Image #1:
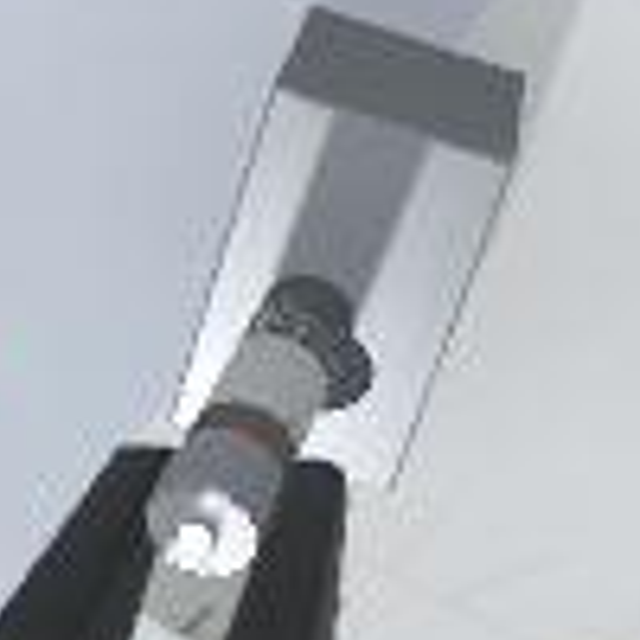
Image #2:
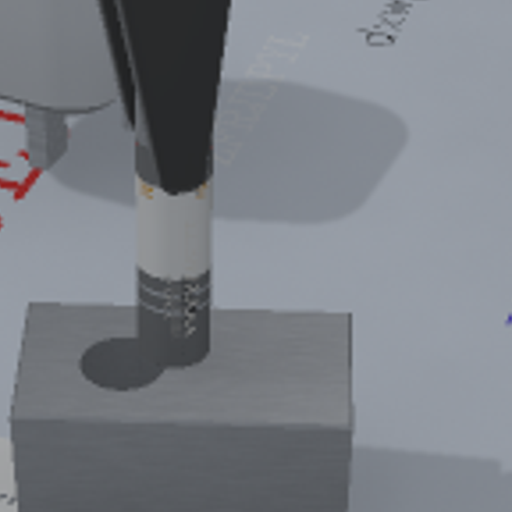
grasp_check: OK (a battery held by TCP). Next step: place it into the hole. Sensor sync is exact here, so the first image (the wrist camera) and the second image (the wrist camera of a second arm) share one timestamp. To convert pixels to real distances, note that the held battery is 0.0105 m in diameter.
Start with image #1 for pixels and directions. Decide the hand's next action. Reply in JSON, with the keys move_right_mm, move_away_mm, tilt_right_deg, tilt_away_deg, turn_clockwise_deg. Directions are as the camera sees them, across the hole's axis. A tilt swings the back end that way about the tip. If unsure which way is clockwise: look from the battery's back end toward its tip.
{"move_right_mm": 2.8, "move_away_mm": 7.3, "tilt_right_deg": 4, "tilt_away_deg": 1, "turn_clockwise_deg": 0}
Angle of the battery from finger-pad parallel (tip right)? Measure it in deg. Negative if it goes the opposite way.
4.0
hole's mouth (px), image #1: (319,368)
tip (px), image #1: (309,313)
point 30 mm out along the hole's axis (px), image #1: (274,521)
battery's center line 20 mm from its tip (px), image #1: (265,402)
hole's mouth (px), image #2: (122,363)
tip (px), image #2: (173,349)
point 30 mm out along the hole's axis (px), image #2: (115,184)
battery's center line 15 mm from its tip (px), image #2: (174,258)
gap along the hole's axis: 0.5 mm
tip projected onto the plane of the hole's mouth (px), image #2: (173,352)
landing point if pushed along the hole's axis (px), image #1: (310,311)
